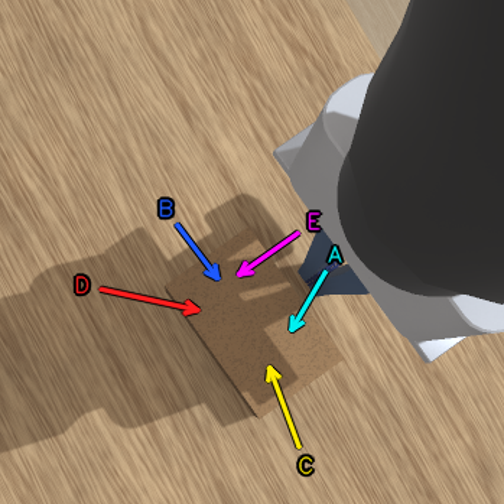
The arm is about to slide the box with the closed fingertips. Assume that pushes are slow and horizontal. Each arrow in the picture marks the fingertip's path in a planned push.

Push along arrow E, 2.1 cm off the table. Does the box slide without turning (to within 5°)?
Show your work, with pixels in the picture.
The push goes from (297, 233) to (239, 274).
In the picture, it goes mostly left.
The center of mass is at (251, 323).
The push's line passes above the center of mass.
Pushing left, above the center of mass, turns it counterclockwise.
Answer: No.
